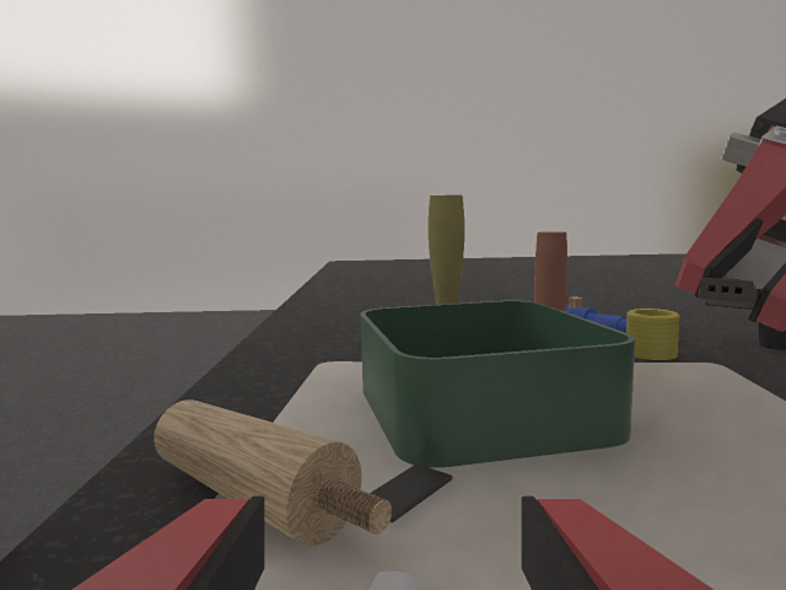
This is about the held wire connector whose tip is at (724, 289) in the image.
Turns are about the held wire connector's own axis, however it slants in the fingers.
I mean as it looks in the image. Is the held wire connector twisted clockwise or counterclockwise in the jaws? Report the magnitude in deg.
20° counterclockwise
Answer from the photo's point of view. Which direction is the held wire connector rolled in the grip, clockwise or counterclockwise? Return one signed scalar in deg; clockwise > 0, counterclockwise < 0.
-20
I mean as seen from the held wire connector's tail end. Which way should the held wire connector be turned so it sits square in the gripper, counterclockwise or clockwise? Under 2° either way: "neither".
Counterclockwise
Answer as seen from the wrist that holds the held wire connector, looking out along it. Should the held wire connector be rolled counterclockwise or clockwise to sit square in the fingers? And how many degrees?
20° counterclockwise
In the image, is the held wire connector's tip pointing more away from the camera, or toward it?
Toward
